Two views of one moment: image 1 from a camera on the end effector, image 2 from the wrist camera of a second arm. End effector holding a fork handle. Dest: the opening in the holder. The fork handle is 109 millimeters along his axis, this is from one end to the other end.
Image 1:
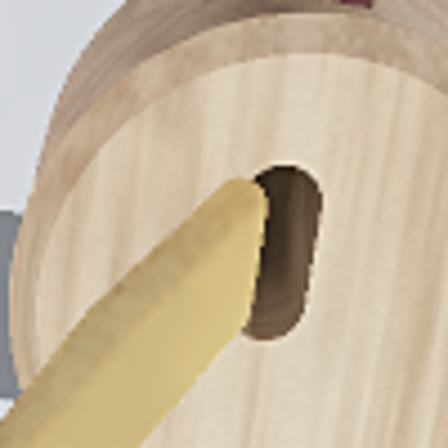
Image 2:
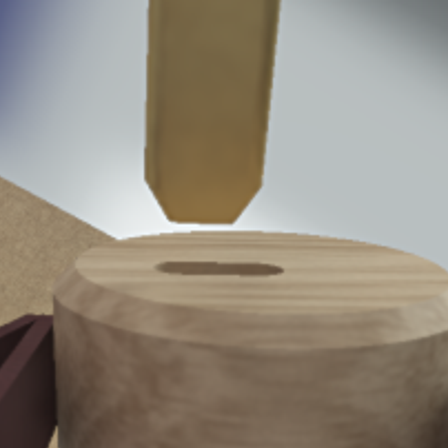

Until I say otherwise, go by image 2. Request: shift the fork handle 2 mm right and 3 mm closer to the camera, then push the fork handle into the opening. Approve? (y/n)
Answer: No. That move goes the wrong way. Swing the fork handle's tail end 2.2 degrees left and 15.1 degrees farther from the camera, pivoting on its leading end. Shift the fork handle 2 mm right and 3 mm farther from the camera. Then push it straight in.
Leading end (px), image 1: [245, 243]
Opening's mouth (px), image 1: [274, 254]
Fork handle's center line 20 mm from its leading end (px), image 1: [172, 319]
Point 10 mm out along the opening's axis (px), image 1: [277, 292]
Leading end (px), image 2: [201, 219]
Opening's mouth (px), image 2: [219, 268]
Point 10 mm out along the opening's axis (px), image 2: [222, 170]
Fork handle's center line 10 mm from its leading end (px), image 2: [207, 120]
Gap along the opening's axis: 6 mm
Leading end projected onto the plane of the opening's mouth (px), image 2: [199, 273]
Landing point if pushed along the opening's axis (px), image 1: [244, 223]
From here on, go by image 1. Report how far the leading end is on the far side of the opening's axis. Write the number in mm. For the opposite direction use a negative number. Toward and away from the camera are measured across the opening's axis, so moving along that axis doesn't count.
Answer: -3
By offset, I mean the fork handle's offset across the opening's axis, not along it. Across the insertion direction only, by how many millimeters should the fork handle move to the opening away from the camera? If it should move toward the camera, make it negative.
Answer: +3 mm
